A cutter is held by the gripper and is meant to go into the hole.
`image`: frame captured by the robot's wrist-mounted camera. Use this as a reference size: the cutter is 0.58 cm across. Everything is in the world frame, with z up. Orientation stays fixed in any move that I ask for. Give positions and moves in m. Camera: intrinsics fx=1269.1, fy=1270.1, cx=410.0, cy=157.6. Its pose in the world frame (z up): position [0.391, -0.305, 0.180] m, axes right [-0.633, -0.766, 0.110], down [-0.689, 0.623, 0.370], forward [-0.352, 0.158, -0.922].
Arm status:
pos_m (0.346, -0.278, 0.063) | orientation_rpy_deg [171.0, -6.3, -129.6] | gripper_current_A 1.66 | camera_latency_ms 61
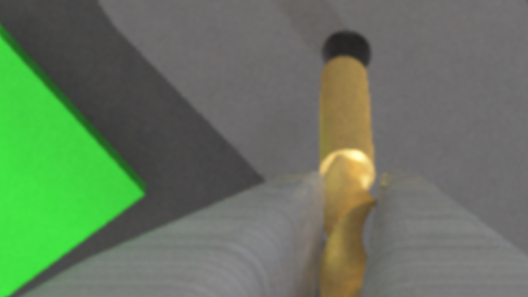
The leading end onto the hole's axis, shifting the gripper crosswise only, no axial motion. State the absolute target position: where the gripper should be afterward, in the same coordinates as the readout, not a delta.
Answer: (0.346, -0.279, 0.063)
